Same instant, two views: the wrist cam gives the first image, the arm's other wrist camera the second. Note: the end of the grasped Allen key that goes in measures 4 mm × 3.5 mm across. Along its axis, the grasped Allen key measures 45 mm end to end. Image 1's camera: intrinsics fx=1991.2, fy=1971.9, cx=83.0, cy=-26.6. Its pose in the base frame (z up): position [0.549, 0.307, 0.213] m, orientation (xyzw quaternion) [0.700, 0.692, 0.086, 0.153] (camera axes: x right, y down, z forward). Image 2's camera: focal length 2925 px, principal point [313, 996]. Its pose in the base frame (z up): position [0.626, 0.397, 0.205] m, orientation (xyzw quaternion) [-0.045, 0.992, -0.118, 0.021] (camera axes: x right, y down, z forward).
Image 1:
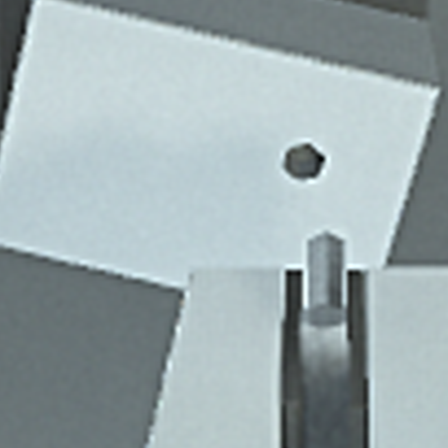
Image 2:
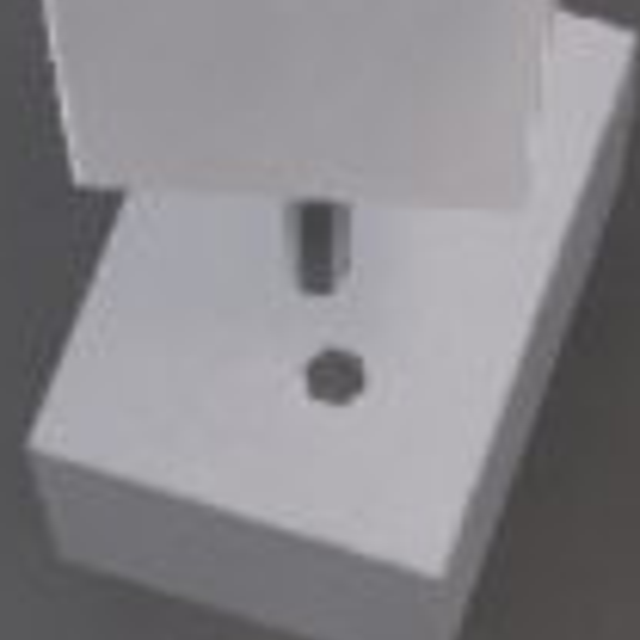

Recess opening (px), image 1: [303, 162]
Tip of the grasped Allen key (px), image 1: [326, 248]
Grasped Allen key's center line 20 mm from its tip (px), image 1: [326, 348]
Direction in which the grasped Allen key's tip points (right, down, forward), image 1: [0.11, -0.31, 0.95]
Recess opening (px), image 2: [335, 376]
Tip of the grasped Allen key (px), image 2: [317, 271]
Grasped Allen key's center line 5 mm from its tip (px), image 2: [317, 230]
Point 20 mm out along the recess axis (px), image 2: [327, 233]
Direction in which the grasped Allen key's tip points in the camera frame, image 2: [0.00, 0.26, 0.97]
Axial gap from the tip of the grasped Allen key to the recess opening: 19 mm
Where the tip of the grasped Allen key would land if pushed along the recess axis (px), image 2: [325, 402]
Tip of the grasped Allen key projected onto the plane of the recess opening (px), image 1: [322, 166]

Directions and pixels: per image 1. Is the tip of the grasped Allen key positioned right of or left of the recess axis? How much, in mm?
2 mm right

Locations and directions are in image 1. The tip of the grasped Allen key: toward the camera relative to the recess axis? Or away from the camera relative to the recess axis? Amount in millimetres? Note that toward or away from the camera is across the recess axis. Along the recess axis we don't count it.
1 mm away

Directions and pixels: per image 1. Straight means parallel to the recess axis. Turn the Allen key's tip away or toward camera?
toward

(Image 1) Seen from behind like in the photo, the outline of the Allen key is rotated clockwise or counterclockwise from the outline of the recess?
counterclockwise

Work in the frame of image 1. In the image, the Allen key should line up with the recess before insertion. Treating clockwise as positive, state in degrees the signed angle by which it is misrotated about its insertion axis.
-15°
